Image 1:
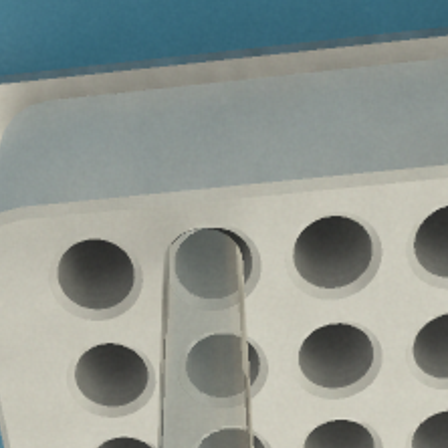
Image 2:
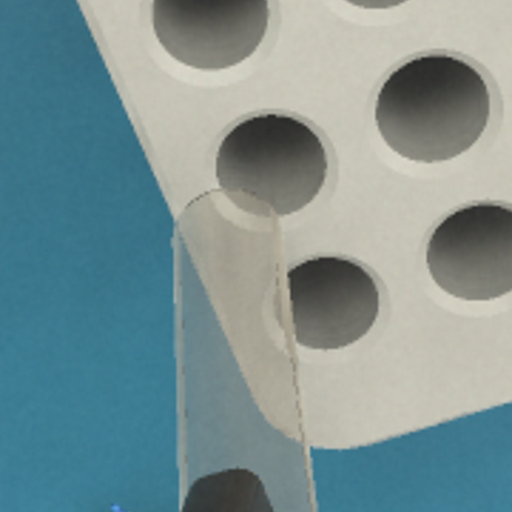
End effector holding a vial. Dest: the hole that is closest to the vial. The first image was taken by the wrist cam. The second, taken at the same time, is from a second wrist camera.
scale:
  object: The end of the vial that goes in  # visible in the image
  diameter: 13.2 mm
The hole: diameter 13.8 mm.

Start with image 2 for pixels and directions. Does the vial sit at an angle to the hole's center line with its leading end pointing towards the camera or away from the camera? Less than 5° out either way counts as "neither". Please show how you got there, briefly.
If it were straight, the vial would be seen about 28° from end-on
It's seen about 27° from end-on
Its back end leans 28 - 27 = 1° towards the camera, so its leading end points away from the camera
Answer: neither
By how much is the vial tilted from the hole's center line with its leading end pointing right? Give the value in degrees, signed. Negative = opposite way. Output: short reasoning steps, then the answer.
Leading end at (227, 234)
30 mm back along its center line: (237, 365)
If it were straight, that would be at (223, 369)
The difference has a component of 13.8 px right
At about 9.26 px/mm, that's 13.8 / 9.26 = 1.5 mm
Its back end leans asin(1.5 / 30) = 3° that way, so its leading end points left
Answer: -3
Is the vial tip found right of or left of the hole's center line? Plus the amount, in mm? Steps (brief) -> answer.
Leading end at (227, 234), hole at (271, 172)
Gap along the axis ≈ 9.5 mm
Pushed straight in, it lands at (228, 197)
Its miss has a component of 42.6 px left
Scale that way ≈ 8.06 px/mm
Offset = 42.6 / 8.06 = 5.3 mm
Answer: Left, 5.3 mm
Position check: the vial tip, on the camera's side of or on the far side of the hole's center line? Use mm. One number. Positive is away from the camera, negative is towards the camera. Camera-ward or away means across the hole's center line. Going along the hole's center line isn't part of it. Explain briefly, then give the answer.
Image 2: leading end at (227, 234), hole at (271, 172)
Image 1: leading end at (202, 261), hole at (213, 267)
Let g be the gap along the axis, d the offset away from image 2's camera, and s the offset to the right in image 2
s ≈ -5.3 mm
In image 2 it looks 7.2 mm out along the axis: 0.44 g + 0.9 d + 0.02 s = 7.2
In image 1 it looks -1.1 mm out along the axis: 0.45 g - 0.27 d + 0.85 s = -1.1
Solving: g = 9.6 mm, d = 3.4 mm
Answer: +3.4
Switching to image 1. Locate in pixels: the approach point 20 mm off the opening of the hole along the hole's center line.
(214, 324)
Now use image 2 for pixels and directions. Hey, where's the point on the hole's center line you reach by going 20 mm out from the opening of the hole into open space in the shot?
(271, 251)
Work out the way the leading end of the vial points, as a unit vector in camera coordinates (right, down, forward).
[-0.02, -0.61, 0.79]
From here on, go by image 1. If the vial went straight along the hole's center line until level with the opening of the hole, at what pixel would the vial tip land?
(202, 236)
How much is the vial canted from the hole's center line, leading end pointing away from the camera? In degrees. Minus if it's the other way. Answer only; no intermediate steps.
-3
